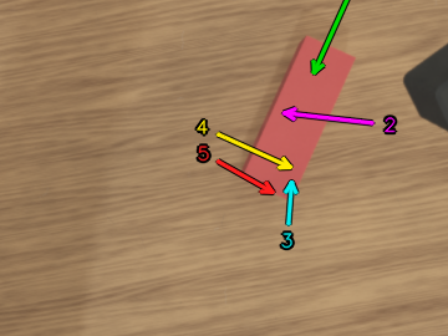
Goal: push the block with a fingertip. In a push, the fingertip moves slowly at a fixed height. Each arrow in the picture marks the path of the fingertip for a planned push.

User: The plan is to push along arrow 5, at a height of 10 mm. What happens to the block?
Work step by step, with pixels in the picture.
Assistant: The push goes from (218, 161) to (272, 192).
In the picture, it goes mostly right.
The center of mass is at (295, 117).
The push's line passes below the center of mass.
Pushing right, below the center of mass, turns it counterclockwise.
Answer: It slides, and turns counterclockwise by about 25° (seen from above).
